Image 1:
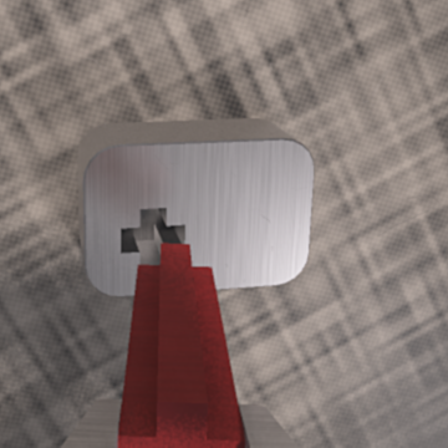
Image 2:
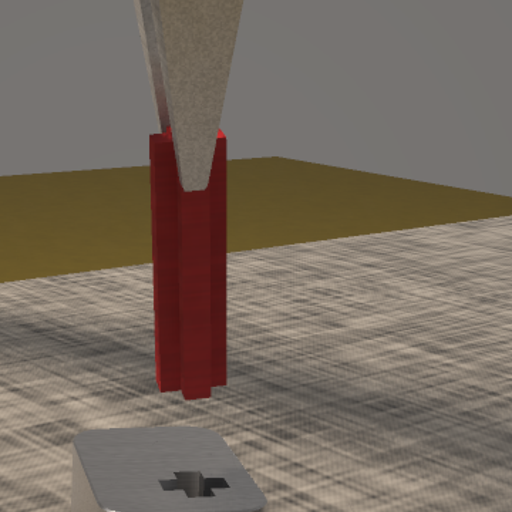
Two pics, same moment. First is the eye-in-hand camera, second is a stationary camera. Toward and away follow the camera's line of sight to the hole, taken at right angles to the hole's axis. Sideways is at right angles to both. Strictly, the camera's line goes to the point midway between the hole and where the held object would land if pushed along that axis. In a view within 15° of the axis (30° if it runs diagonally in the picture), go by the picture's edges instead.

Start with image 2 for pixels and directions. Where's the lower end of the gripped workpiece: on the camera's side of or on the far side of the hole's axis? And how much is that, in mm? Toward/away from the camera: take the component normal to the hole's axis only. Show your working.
Image 2: leading end at (191, 382), hole at (194, 484)
Image 1: leading end at (174, 279), hole at (153, 239)
Let g be the gap along the axis, d the offset away from image 2's camera, and s the offset to the right in image 2
s ≈ -2.3 mm
In image 2 it looks 30.8 mm out along the axis: 0.93 g + 0.37 d = 30.8
In image 1 it looks 1.1 mm across the axis (right is positive): 0.81 d - 0.58 s = 1.1
Solving: g = 33.2 mm, d = -0.3 mm
Final answer: 0.3 mm to the camera's side

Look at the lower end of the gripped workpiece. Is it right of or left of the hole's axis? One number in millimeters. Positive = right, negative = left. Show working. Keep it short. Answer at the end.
Leading end at (191, 382), hole at (194, 484)
Gap along the axis ≈ 33.3 mm
Pushed straight in, it lands at (186, 484)
Its miss has a component of 7.5 px left
Scale that way ≈ 3.18 px/mm
Offset = 7.5 / 3.18 = 2.4 mm
Final answer: -2.4

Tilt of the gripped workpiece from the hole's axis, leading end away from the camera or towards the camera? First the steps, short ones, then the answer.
If it were straight, the gripped workpiece would be seen about 73° from end-on
It's seen about 61° from end-on
Its back end leans 73 - 61 = 12° towards the camera, so its leading end points away from the camera
Final answer: away

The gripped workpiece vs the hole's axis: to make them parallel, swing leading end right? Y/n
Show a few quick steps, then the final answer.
Leading end at (191, 382)
50 mm back along its center line: (188, 233)
If it were straight, that would be at (198, 223)
The difference has a component of 8.9 px left
At about 3.37 px/mm, that's 8.9 / 3.37 = 2.6 mm
Its back end leans asin(2.6 / 50) = 3° that way, so its leading end points right
Final answer: no

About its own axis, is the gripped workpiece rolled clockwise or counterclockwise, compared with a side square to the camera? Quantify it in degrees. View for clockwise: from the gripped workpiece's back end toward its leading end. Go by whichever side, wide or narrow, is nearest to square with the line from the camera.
11 degrees counterclockwise

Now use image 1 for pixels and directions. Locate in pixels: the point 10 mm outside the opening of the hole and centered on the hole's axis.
(158, 252)

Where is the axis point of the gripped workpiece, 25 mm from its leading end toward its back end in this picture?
(175, 317)

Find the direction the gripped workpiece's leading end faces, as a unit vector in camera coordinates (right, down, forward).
[0.04, -0.14, 0.99]

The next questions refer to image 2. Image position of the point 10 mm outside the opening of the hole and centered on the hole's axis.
(195, 454)

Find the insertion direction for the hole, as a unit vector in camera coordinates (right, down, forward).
[-0.04, 0.98, 0.22]

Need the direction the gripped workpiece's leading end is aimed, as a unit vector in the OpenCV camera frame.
[0.03, 0.91, 0.41]

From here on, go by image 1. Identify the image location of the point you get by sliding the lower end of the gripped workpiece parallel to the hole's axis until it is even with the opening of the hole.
(153, 232)

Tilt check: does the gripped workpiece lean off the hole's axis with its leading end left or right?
right
